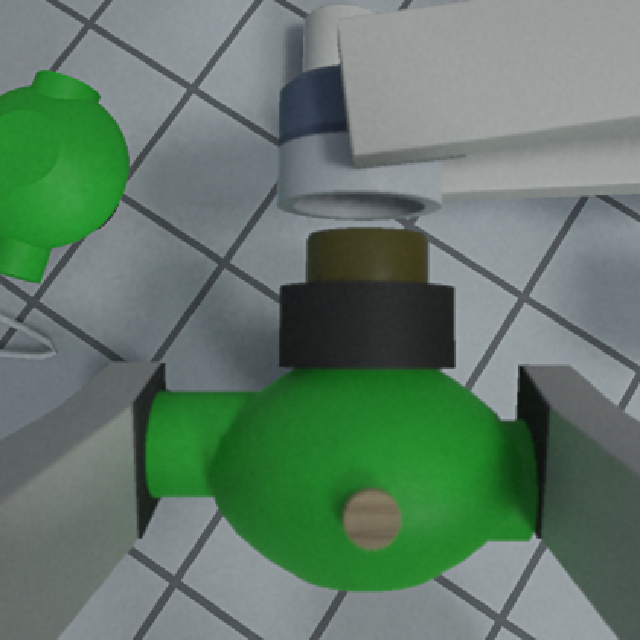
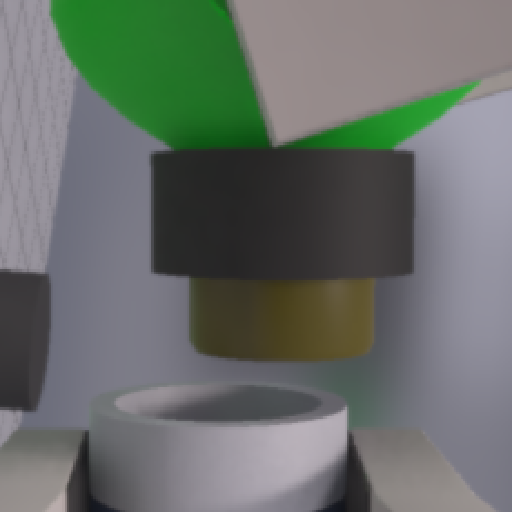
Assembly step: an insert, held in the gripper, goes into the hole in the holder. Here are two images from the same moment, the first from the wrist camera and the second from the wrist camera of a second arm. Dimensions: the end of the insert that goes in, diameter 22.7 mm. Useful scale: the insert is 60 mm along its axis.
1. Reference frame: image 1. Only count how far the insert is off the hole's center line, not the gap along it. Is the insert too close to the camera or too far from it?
Too close
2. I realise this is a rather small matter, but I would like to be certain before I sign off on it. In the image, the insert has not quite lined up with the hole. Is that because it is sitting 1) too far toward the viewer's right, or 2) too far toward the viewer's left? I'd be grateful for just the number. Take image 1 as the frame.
1
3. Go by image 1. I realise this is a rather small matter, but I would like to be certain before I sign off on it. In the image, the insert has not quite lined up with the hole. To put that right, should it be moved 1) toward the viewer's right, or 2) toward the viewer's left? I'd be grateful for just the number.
2
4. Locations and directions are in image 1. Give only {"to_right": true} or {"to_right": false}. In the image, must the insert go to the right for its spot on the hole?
{"to_right": false}
